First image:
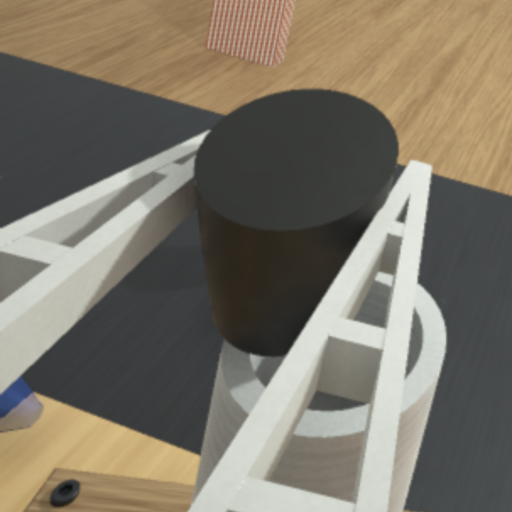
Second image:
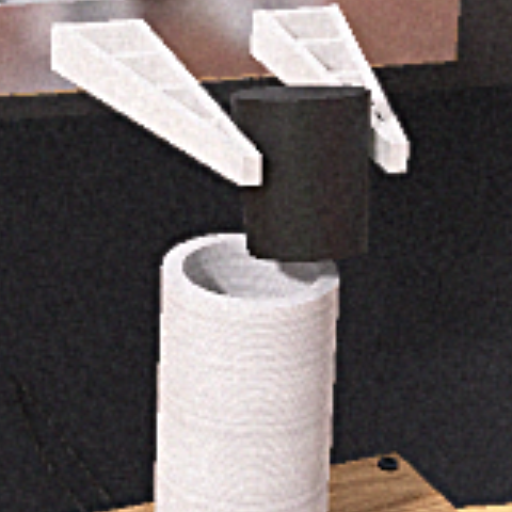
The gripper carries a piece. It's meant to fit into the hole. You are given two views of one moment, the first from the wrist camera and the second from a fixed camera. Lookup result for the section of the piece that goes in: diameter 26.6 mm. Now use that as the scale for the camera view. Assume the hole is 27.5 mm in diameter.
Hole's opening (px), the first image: (341, 335)
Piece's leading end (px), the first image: (292, 285)
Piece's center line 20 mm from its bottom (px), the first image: (298, 204)
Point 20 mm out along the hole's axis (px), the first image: (365, 233)
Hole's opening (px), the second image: (250, 269)
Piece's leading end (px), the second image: (307, 250)
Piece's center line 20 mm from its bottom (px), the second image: (302, 150)
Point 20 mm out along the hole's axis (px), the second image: (254, 175)
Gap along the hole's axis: 4.2 mm
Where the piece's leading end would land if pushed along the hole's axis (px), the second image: (306, 270)
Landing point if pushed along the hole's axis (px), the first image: (288, 305)
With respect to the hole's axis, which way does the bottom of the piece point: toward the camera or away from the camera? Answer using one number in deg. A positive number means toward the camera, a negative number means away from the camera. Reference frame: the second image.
14
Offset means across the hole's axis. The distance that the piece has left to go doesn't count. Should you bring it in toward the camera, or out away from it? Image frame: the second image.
In toward the camera
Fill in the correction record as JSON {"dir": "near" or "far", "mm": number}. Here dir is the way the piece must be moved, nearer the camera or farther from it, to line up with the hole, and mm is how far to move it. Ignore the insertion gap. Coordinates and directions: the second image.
{"dir": "near", "mm": 1.1}
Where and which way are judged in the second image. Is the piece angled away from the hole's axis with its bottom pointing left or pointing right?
Right
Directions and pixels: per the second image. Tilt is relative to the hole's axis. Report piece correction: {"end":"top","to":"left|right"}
{"end":"top","to":"right"}
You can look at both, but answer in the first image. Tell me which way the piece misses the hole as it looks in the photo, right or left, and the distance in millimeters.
Left, 9.5 millimeters
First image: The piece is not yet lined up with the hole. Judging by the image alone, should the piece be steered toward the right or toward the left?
Toward the right
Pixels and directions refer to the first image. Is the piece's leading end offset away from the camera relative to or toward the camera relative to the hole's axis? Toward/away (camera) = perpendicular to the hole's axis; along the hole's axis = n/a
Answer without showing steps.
Away
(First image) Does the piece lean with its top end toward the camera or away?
toward
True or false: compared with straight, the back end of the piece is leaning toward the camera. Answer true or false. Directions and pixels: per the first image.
true
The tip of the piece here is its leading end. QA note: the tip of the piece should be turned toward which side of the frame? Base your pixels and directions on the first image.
Left
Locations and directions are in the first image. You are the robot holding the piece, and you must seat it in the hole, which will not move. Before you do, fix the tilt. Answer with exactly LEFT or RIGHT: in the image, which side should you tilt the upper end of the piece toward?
RIGHT
